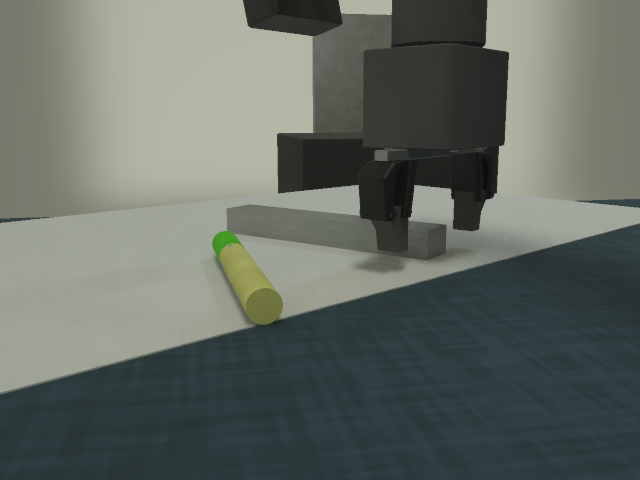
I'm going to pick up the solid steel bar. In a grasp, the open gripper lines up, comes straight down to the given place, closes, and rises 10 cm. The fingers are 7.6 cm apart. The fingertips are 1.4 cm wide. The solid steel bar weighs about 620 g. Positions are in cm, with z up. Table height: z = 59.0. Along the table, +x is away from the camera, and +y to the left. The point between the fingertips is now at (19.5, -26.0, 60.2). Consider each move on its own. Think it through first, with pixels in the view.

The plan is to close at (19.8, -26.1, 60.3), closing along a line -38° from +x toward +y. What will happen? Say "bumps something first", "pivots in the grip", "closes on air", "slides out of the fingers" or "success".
Open fingertips: (402, 246) and (461, 228)
Their height above the table: 1.3 cm
Way in: clear.
The fingers overlap it by 0.6 cm from their tips.
Width at the pads: 2.5 cm
Once gripped, the pads press on it head-on.
Weight: about 620 g
Center of mass: (327, 228), 8.0 cm horizontally from the middle of where it's gripped
That's more twist than the pads can resist.
Answer: pivots in the grip

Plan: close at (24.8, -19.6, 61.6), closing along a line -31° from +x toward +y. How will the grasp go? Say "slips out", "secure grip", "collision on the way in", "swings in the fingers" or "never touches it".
Open fingertips: (296, 211) and (353, 198)
Their height above the table: 2.6 cm
Way in: clear.
Between the pads: nothing. They close 0.8 cm short of it.
Answer: never touches it

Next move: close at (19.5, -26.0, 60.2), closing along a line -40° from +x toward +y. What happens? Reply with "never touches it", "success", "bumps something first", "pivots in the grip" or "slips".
Open fingertips: (397, 248) and (462, 230)
Their height above the table: 1.2 cm
Way in: clear.
The fingers overlap it by 0.6 cm from their tips.
Width at the pads: 2.6 cm
Once gripped, the pads press on it head-on.
Weight: about 620 g
Center of mass: (327, 228), 8.1 cm horizontally from the middle of where it's gripped
That's more twist than the pads can resist.
Answer: pivots in the grip

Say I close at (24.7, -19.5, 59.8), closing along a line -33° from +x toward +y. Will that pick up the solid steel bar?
Open fingertips: (293, 240) and (353, 223)
Their height above the table: 0.8 cm
Way in: clear.
The fingers overlap it by 1.1 cm from their tips.
Width at the pads: 2.6 cm
Once gripped, the pads press on it head-on.
Weight: about 620 g
Center of mass: (327, 228), 0.1 cm horizontally from the middle of where it's gripped
The pads can hold that.
Answer: Yes

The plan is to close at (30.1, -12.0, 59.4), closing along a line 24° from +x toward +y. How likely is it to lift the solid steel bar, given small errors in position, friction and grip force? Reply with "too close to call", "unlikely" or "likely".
Open fingertips: (214, 217) and (242, 232)
Their height above the table: 0.4 cm
Way in: clear.
The fingers overlap it by 1.5 cm from their tips.
They only catch its edge, so the first finger pushes it aside.
Answer: unlikely
